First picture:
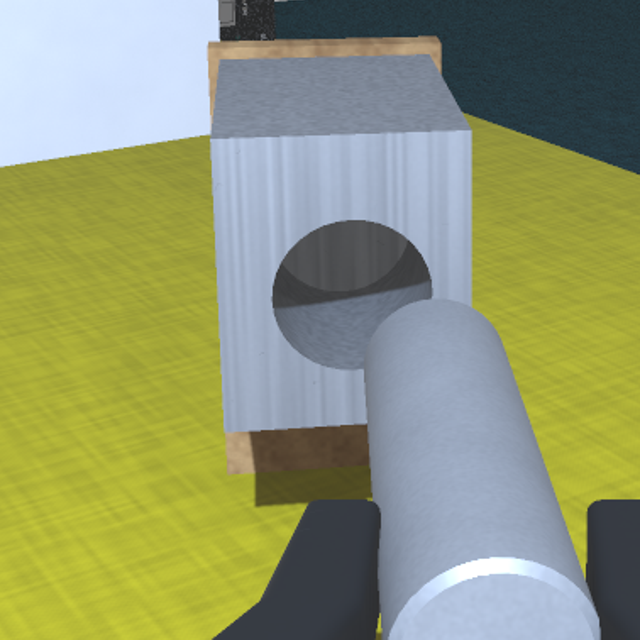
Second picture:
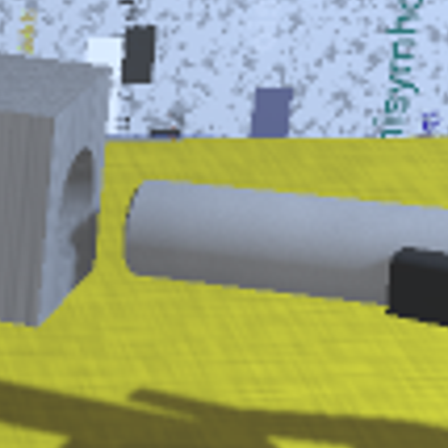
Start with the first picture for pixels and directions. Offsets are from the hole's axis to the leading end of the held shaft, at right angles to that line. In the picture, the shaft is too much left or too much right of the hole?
Too much right

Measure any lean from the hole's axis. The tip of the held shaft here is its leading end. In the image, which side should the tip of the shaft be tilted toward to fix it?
Left

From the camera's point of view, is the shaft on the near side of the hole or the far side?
The far side.

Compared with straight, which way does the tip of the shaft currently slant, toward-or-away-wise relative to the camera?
Away from the camera
